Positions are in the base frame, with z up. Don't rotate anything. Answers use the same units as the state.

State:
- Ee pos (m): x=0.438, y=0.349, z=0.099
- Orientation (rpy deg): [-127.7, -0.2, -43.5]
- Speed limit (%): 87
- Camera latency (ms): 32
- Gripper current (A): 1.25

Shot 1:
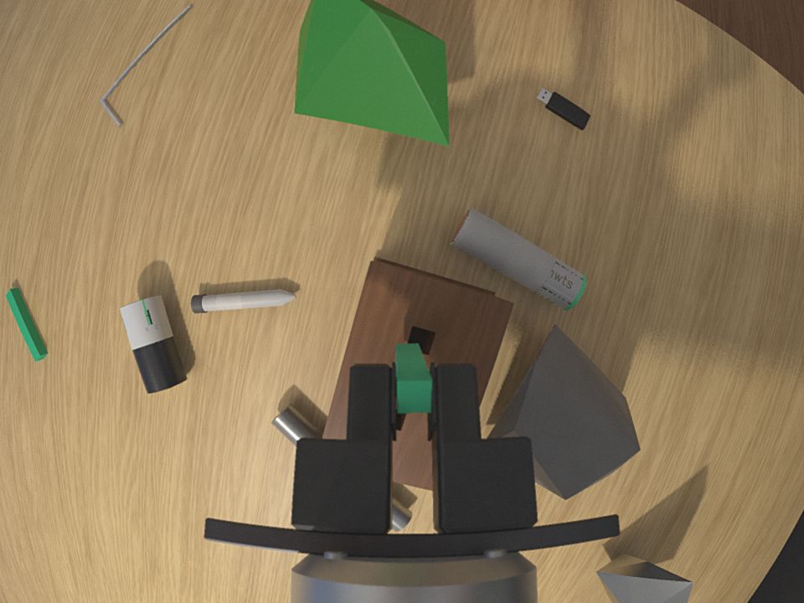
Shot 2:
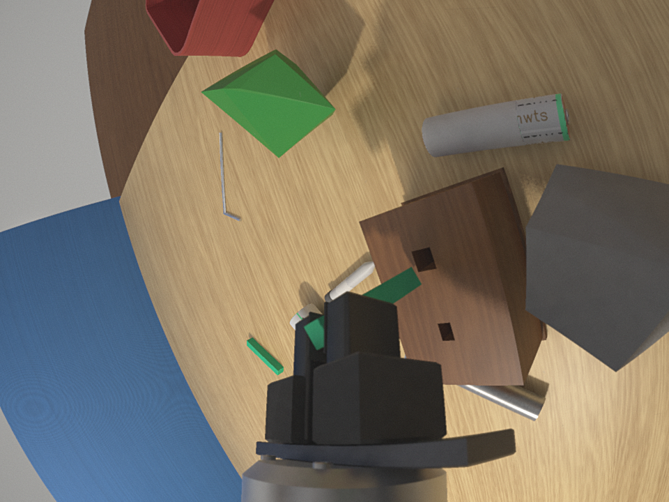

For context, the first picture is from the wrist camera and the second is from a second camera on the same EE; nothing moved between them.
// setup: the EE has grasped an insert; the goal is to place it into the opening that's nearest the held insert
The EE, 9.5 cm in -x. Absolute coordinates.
x=0.343, y=0.349, z=0.099
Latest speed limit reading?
87%
